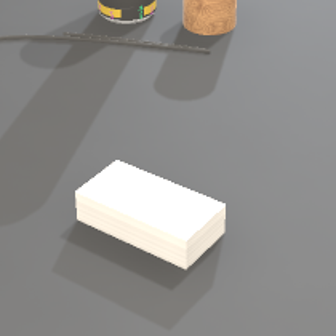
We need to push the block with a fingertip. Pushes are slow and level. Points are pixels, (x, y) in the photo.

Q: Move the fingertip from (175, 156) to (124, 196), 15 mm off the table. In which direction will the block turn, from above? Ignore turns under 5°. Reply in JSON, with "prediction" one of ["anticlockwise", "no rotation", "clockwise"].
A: {"prediction": "anticlockwise"}
